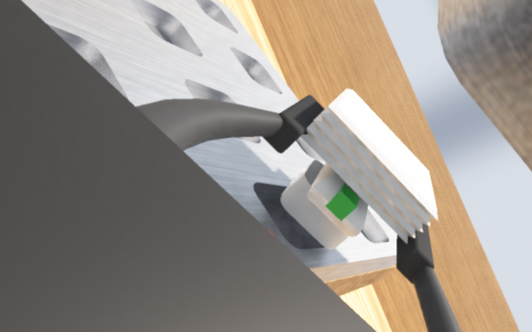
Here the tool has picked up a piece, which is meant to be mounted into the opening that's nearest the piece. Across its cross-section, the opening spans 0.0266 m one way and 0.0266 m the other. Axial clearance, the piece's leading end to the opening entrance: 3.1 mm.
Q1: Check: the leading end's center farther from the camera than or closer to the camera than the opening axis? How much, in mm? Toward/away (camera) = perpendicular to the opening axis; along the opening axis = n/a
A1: Farther, 4.1 mm
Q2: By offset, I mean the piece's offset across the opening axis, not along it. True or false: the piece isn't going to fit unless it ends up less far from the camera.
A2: True
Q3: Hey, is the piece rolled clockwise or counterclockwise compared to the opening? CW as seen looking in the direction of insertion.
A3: Counterclockwise
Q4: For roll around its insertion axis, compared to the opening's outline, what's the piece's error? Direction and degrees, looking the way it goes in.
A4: Counterclockwise 29.5°
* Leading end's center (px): [311, 214]
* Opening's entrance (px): [293, 215]
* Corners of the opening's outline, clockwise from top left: [247, 180], [294, 187], [334, 246], [292, 250]
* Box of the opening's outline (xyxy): [247, 180, 334, 250]
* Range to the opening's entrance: 15.8 cm
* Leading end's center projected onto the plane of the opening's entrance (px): [304, 220]
